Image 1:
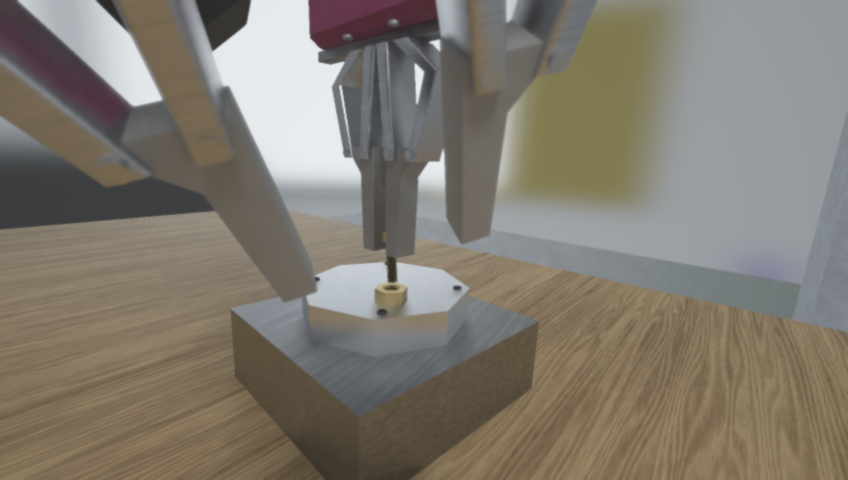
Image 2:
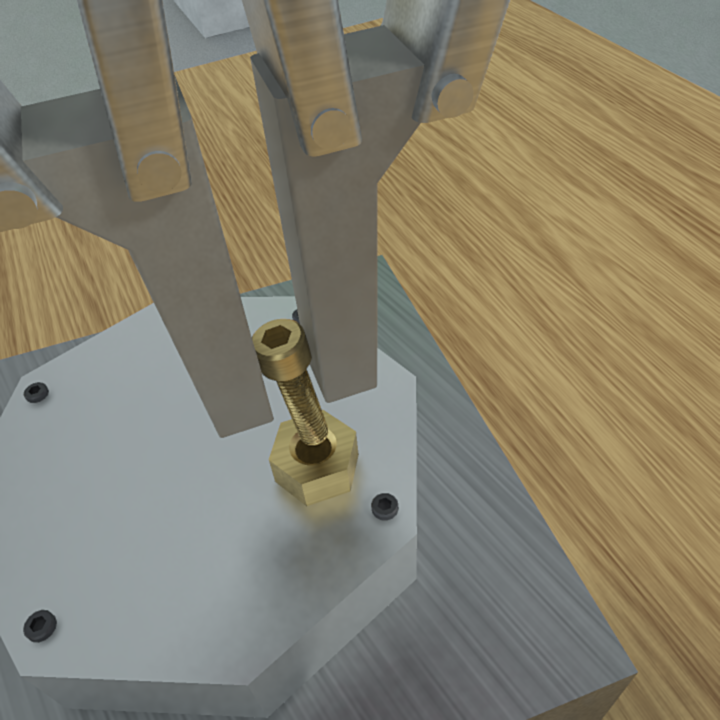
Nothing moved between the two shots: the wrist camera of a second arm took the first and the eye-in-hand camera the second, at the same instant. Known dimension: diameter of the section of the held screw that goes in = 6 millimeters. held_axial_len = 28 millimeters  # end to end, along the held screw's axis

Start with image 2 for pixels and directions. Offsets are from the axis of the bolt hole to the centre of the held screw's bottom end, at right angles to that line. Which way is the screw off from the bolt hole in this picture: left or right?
right

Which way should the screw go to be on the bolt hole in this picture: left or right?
left

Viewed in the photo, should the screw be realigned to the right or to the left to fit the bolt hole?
Left

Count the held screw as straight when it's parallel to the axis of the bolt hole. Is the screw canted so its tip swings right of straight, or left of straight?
Right

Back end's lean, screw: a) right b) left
b

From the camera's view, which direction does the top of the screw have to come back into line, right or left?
Right
